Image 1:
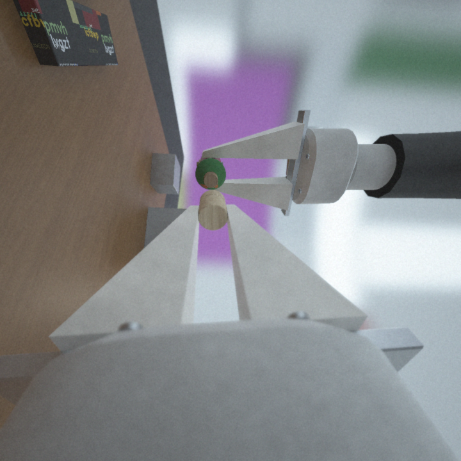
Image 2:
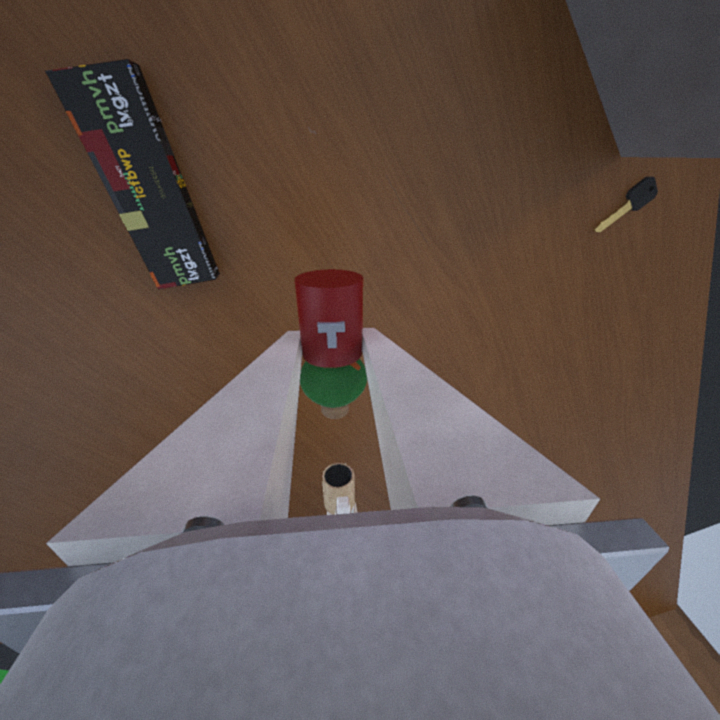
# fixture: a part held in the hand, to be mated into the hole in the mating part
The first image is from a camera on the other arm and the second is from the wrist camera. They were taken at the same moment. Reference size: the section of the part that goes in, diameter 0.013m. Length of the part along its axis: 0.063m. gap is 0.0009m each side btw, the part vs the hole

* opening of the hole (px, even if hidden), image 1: (212, 201)
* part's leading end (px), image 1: (210, 180)
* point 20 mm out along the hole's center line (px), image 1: (212, 191)
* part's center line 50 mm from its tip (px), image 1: (210, 166)
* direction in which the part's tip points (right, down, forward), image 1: [0.07, 0.55, -0.83]
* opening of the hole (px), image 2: (338, 475)
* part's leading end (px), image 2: (335, 410)
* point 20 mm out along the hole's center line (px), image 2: (337, 449)
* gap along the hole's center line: 46 mm
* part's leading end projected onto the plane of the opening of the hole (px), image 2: (338, 474)
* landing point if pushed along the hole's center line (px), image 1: (211, 201)
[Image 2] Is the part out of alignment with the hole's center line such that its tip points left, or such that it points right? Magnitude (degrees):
0°
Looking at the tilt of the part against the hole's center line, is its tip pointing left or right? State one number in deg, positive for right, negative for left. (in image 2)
0
